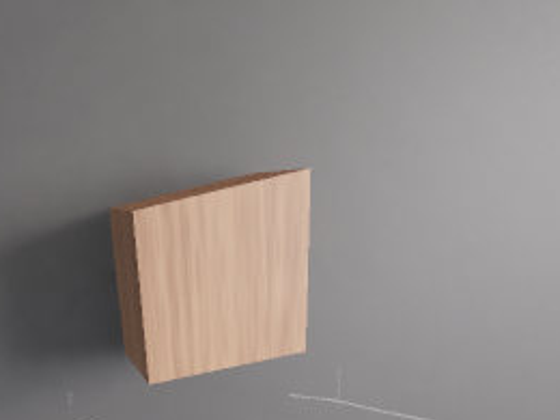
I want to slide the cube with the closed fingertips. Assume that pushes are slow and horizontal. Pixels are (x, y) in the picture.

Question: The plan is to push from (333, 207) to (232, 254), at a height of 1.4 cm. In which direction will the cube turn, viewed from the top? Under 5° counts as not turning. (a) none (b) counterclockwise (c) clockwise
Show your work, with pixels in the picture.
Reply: In the picture, it goes mostly left.
The center of mass is at (202, 276). Projected to the push's height, it's at (194, 272).
The push's line passes through the center of mass.
Pushing left, through the center of mass, slides it with almost no turn.
Answer: a
